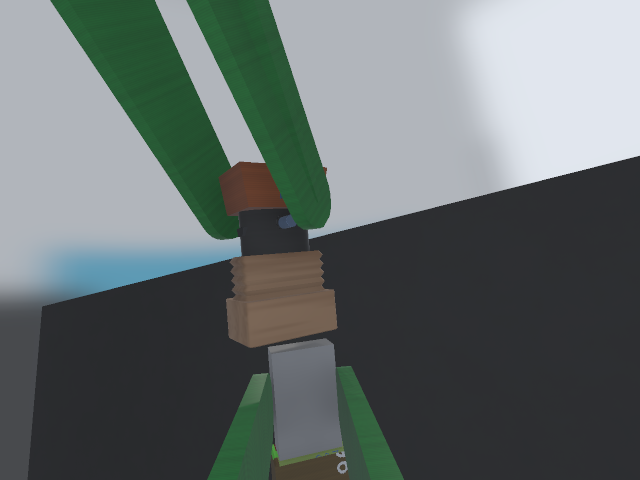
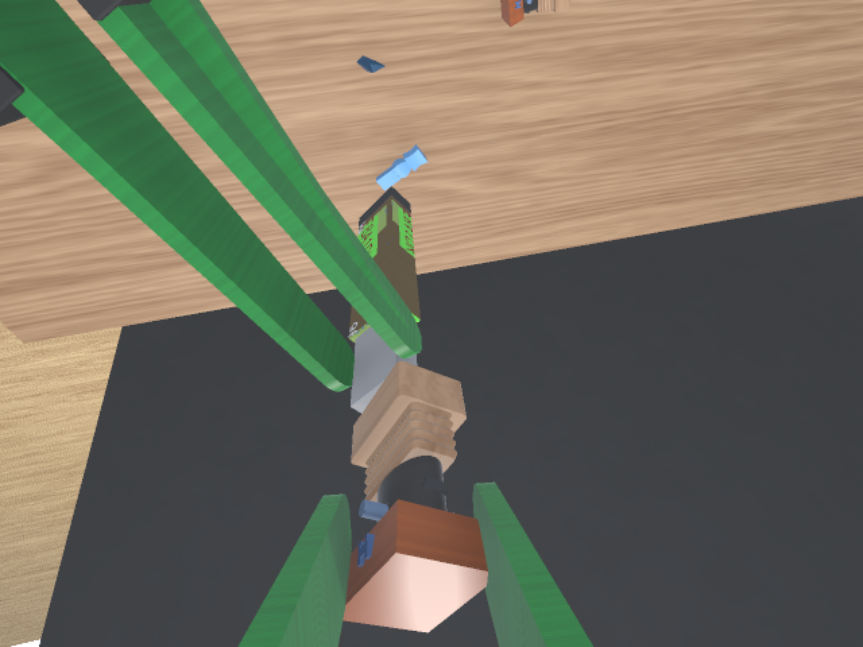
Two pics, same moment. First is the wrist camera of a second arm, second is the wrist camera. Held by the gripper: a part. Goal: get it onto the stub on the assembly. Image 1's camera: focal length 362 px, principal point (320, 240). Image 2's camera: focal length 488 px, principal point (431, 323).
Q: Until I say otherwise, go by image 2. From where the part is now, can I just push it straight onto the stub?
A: No. Twist the part 17 degrees clockwise, as seen from its tail end. Move the part 6.4 mm left. Then guide it straight on.

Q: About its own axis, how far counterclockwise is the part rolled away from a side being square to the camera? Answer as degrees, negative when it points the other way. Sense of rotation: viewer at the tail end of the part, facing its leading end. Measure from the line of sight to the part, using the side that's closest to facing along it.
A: -29

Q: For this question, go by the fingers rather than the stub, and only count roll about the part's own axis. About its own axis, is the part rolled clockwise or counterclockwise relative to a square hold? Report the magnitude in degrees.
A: Clockwise, 31 degrees

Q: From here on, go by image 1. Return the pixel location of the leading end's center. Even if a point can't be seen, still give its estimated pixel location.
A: (283, 333)

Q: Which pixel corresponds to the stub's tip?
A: (300, 345)

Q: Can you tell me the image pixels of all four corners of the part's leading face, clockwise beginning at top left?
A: (227, 337), (308, 321), (339, 328), (250, 348)

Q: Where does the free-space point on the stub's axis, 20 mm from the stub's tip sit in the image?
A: (295, 285)

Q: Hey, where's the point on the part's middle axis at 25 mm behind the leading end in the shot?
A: (277, 259)

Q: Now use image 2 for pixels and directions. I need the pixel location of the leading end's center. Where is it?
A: (405, 405)

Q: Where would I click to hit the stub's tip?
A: (384, 396)

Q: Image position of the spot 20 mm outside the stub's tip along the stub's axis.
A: (384, 450)

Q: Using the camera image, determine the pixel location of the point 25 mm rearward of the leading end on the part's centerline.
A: (408, 476)

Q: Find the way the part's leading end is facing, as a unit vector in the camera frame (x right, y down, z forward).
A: [-0.07, -0.61, 0.79]

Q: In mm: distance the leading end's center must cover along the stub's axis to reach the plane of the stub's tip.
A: 3.8 mm

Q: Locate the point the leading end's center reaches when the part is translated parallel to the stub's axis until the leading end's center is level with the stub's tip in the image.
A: (405, 396)

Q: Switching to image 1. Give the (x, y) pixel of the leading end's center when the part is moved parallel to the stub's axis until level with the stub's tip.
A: (284, 344)
